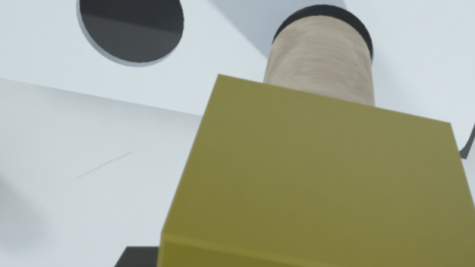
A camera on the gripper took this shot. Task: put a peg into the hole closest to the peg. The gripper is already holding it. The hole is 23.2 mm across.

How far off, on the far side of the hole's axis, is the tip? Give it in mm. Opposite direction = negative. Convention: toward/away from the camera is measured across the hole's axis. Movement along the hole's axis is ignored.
-1.8
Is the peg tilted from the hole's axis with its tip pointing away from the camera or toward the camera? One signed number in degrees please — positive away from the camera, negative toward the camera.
-1
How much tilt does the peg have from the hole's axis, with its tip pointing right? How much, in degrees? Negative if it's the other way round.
2
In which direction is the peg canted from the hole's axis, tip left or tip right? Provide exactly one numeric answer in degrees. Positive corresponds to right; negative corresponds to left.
2
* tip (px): (319, 66)
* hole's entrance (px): (322, 55)
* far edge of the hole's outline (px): (324, 102)
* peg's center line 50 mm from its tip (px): (311, 198)
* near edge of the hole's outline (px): (319, 4)
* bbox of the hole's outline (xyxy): [270, 4, 373, 102]
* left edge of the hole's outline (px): (271, 58)
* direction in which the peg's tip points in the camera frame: [0.03, -0.57, 0.82]
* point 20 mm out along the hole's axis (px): (324, 91)
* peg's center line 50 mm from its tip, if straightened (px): (325, 191)
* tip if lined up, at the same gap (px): (323, 73)
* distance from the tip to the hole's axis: 1.9 mm
